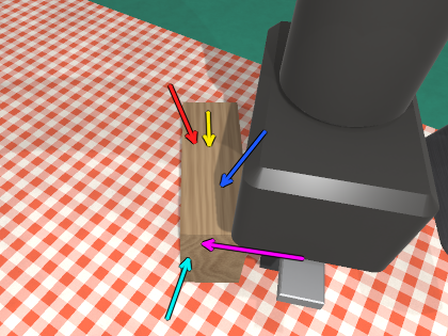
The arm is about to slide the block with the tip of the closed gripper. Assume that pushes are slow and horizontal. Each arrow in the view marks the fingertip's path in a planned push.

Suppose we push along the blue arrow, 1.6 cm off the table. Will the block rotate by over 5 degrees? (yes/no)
yes
